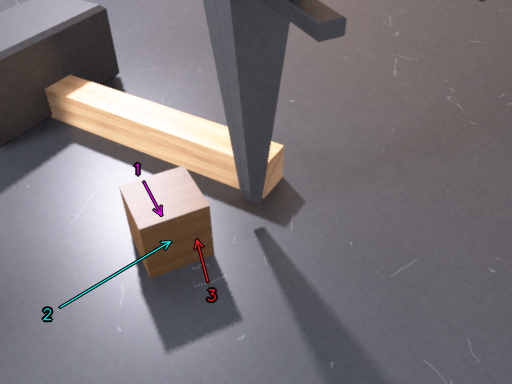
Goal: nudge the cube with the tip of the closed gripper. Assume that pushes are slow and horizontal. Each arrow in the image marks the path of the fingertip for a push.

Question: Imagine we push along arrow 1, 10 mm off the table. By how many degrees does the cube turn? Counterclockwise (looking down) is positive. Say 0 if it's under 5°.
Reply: 0

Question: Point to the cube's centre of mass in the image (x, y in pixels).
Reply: (167, 220)
